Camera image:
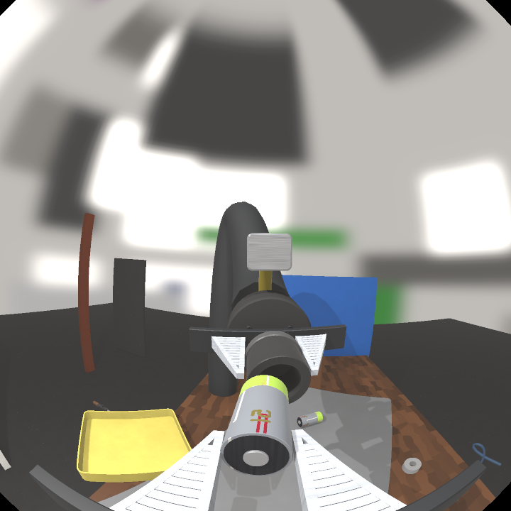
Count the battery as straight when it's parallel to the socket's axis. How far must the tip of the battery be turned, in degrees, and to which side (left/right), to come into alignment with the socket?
5.7 degrees, left
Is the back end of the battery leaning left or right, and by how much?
Left, 5.7°
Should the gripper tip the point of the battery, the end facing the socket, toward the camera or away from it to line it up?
Toward the camera
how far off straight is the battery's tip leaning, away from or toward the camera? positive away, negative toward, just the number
+9.0°
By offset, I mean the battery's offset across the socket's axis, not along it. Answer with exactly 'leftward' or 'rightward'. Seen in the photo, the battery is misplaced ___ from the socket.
leftward
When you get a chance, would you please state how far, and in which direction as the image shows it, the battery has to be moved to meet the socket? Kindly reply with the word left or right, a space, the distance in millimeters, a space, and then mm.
right 9.5 mm
